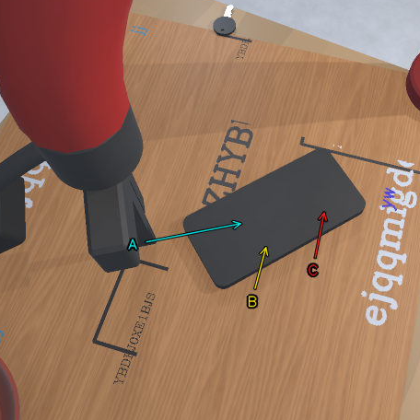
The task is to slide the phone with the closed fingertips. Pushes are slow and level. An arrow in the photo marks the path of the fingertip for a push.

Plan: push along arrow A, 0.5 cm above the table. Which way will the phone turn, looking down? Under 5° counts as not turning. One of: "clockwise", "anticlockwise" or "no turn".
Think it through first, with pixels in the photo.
The push goes from (146, 242) to (240, 223).
In the photo, it goes mostly right.
The center of mass is at (274, 215).
The push's line passes through the center of mass.
Pushing right, through the center of mass, slides it with almost no turn.
Answer: no turn
